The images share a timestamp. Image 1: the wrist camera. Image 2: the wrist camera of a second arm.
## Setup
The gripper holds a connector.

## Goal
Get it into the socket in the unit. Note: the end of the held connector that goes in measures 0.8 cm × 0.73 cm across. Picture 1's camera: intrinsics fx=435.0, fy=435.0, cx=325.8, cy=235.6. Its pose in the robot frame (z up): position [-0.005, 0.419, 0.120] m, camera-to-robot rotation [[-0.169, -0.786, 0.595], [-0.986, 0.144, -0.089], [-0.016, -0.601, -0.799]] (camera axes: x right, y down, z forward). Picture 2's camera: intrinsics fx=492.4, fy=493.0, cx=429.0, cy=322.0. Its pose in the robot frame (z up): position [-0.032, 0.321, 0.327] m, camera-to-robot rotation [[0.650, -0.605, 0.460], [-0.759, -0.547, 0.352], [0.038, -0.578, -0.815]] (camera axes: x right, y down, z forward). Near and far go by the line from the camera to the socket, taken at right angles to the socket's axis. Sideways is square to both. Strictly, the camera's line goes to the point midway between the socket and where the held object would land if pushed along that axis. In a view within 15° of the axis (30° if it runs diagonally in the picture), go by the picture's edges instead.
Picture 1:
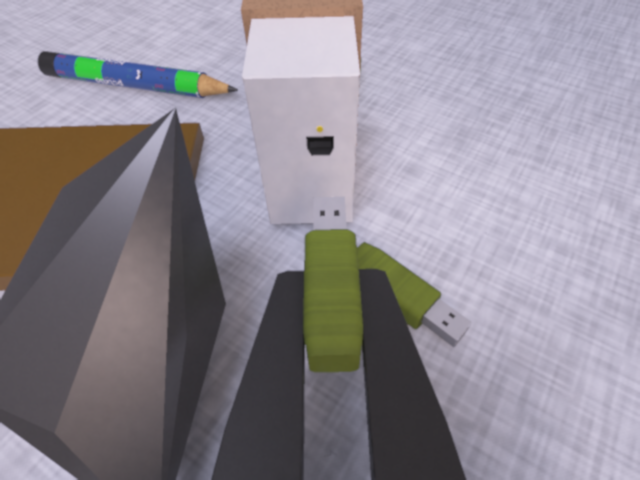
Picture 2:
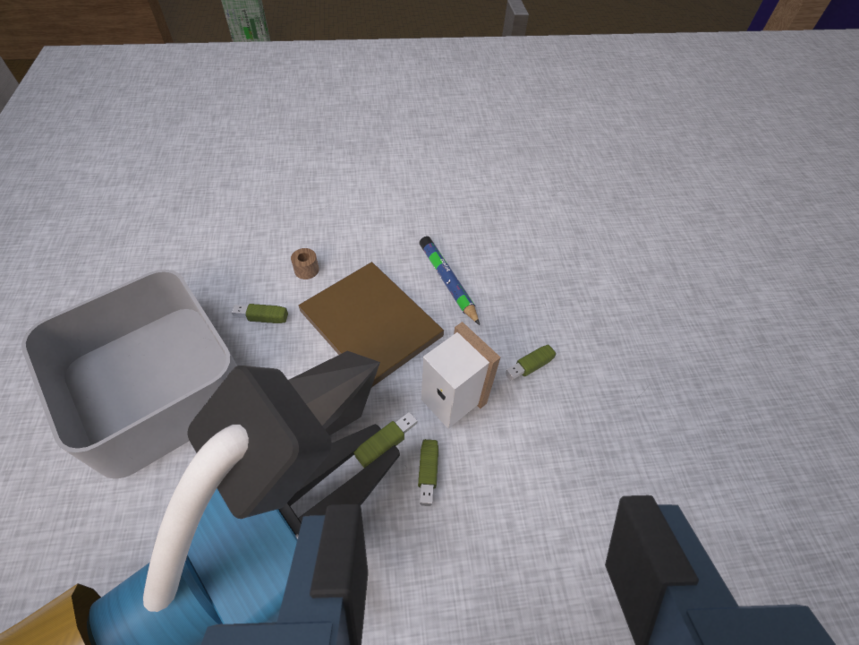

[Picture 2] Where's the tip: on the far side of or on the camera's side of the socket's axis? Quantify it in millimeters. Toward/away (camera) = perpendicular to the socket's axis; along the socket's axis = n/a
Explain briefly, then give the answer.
Picture 2: tip at (413,418), socket at (441,394)
Picture 1: tip at (329,205), socket at (320,146)
Let g be the gap along the axis, d the offset away from picture 2's camera, and s the offset downward in picture 2
s ≈ 1.2 mm
In picture 2 it looks 23.3 mm out along the axis: 0.94 g + 0.34 d = 23.3
In picture 1 it looks 15.3 mm out along the axis: 0.66 g + 0.71 d + 0.23 s = 15.3
Solving: g = 25.8 mm, d = -2.8 mm
Final answer: Camera's side, 2.8 mm
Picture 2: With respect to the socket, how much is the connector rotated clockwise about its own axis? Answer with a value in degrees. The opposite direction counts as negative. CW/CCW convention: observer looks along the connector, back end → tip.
0
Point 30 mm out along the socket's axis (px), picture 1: (321,223)
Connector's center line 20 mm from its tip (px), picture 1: (331,269)
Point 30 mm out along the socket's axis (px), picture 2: (406,421)
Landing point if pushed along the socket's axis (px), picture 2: (443,395)
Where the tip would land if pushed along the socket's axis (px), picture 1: (327,140)
